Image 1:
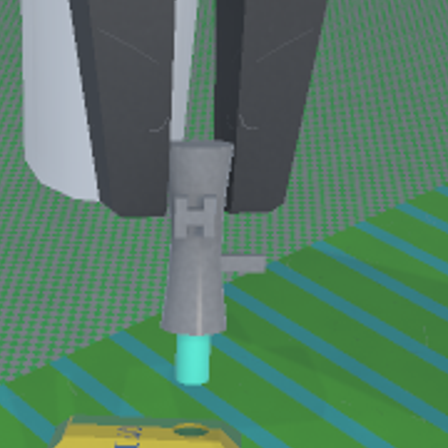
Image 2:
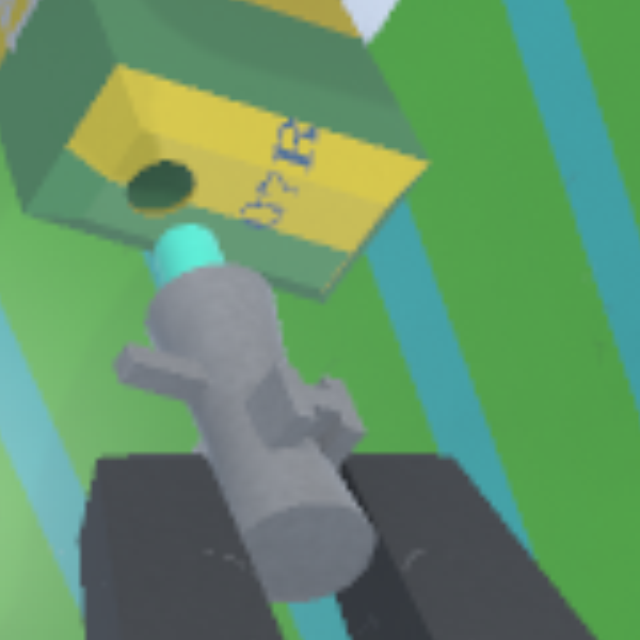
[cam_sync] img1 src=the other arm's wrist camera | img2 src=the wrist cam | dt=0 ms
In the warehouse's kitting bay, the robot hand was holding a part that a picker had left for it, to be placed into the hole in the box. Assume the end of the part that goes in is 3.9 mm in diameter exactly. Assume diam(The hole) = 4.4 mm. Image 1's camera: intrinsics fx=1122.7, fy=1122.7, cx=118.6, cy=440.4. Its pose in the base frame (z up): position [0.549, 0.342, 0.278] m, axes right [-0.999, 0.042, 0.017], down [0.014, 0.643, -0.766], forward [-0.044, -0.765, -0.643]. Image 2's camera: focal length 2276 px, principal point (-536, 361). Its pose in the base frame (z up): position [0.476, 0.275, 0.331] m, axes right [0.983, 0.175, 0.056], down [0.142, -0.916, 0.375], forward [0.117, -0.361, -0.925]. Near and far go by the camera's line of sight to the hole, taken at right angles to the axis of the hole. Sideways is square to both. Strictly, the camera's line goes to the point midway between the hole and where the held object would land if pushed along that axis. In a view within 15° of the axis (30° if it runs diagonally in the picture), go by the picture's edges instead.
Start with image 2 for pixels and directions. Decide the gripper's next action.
It's lined up and straight, so guide it straight in.
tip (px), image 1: (192, 379)
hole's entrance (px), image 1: (190, 430)
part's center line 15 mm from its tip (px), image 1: (195, 251)
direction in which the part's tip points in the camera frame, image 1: [0.00, 0.93, 0.36]
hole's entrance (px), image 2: (161, 188)
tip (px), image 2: (184, 248)
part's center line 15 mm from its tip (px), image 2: (246, 409)
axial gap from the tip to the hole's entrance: 6 mm
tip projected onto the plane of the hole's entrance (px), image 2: (161, 188)
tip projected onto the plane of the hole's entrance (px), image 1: (190, 430)
